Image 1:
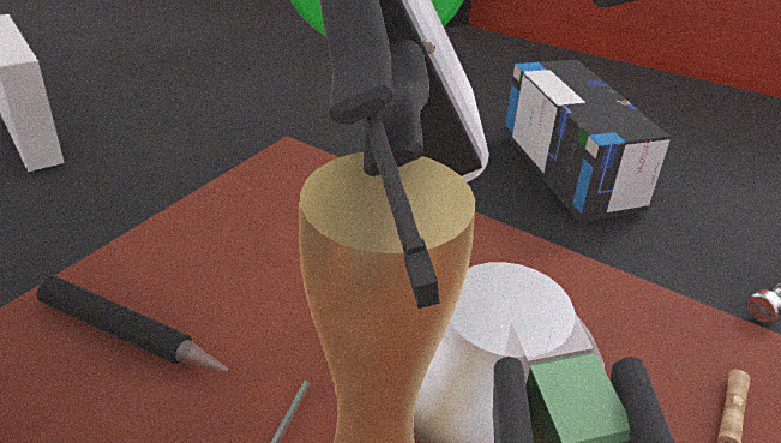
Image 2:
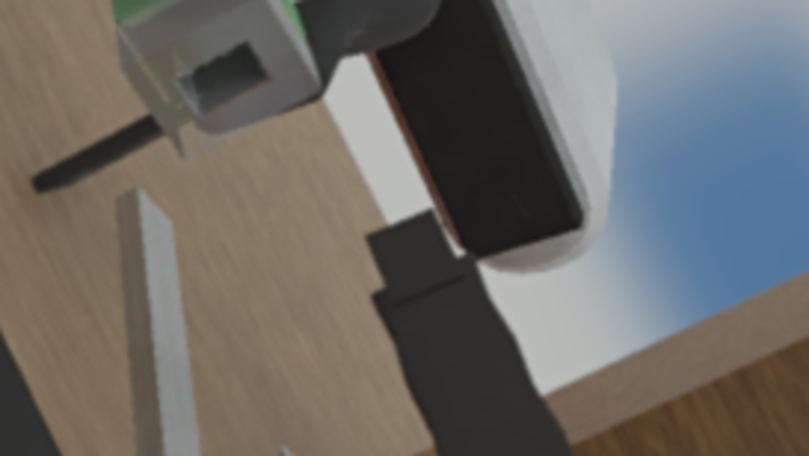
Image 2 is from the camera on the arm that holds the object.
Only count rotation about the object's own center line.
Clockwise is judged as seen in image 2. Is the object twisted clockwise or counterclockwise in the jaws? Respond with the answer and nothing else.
counterclockwise
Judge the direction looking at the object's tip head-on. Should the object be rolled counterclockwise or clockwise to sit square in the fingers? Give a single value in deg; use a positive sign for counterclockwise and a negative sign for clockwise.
+18
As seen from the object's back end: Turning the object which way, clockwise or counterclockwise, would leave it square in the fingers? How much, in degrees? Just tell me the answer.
18° clockwise
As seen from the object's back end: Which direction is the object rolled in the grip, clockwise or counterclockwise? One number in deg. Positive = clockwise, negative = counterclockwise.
-18
